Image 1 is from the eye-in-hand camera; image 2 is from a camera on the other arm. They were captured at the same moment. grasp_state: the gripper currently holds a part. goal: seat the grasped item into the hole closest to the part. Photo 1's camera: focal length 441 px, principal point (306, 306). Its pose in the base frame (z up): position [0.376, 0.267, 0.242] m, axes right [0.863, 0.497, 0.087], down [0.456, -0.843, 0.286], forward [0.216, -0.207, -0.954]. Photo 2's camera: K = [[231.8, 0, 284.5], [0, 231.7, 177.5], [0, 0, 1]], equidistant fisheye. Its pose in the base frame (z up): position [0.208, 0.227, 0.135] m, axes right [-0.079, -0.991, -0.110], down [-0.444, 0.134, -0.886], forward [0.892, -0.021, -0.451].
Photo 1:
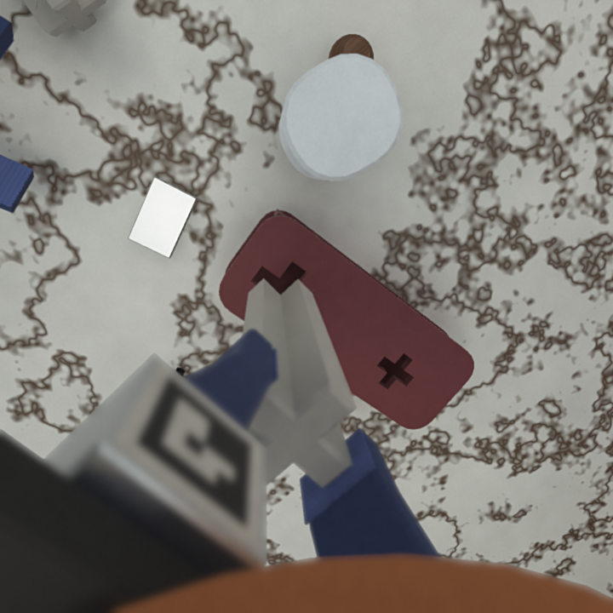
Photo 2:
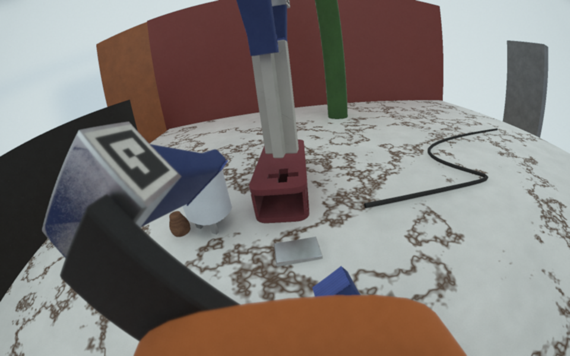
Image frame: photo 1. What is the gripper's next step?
Roll the part 10 deg anticlockwise, as seen from its rear end. Shift the part 1.3 mm to the right and 1.6 mm toward the top of the picture. Then slide it straight in.
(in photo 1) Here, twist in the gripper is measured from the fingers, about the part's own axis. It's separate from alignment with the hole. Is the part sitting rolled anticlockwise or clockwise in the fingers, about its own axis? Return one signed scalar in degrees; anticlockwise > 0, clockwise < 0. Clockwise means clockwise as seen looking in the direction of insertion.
0
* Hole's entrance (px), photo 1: (281, 291)
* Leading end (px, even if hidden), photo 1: (280, 308)
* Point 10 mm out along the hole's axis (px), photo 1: (282, 296)
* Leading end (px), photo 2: (282, 152)
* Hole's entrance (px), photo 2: (282, 175)
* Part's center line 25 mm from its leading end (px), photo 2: (279, 126)
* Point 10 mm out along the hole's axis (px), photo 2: (281, 165)
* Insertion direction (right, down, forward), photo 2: [0.11, 0.89, 0.45]
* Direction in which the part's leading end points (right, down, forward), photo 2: [0.11, 0.89, 0.45]
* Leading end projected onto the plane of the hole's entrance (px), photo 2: (285, 175)
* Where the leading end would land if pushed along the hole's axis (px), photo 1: (278, 294)
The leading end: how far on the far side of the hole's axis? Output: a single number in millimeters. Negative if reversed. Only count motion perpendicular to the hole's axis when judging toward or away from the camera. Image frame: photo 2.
-0.3
